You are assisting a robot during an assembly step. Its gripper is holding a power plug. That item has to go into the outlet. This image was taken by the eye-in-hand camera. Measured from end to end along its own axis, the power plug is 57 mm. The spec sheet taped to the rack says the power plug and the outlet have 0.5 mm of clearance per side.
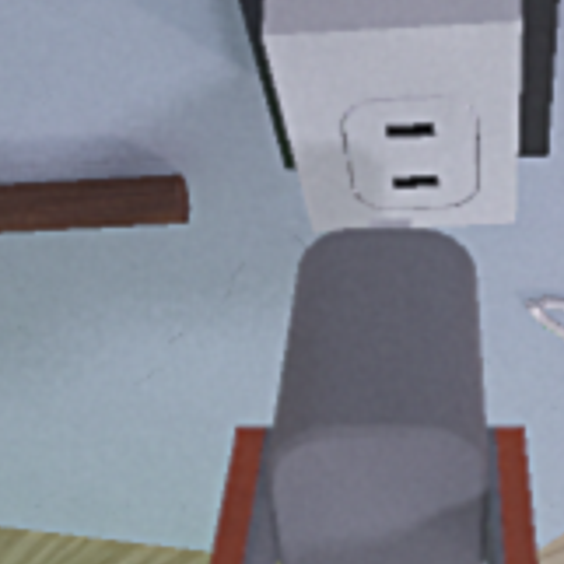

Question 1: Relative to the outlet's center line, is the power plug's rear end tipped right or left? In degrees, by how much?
Left, 1.1°

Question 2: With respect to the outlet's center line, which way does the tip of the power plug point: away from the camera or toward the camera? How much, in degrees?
Away, 21.7°

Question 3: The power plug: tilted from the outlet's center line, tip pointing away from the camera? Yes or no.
Yes

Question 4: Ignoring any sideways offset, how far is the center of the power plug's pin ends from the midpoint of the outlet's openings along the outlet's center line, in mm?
23.5 mm

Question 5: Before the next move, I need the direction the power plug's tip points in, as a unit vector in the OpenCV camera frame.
[0.00, -0.70, 0.71]

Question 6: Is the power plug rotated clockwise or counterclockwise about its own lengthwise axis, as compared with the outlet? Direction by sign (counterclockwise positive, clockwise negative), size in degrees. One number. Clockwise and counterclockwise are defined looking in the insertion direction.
-3.5

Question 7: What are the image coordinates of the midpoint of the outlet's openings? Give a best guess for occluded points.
(413,157)

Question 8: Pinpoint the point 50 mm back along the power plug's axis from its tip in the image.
(381,483)

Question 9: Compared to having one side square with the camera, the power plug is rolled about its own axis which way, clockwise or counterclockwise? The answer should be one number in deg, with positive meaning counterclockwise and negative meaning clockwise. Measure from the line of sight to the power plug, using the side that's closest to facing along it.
3.6

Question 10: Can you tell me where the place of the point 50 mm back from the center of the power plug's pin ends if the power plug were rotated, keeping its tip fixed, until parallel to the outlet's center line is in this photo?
(390,560)

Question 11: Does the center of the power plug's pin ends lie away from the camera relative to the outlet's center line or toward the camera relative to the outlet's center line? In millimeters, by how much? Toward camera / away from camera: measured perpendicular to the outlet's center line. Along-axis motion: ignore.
Toward, 4.3 mm

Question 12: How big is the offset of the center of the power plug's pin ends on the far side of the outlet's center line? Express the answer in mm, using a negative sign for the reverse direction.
-4.3

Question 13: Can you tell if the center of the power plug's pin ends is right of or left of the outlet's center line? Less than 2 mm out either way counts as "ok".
Left

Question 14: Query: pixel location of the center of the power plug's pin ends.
(391,257)

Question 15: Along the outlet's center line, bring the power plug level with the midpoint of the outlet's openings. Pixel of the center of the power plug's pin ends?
(391,139)
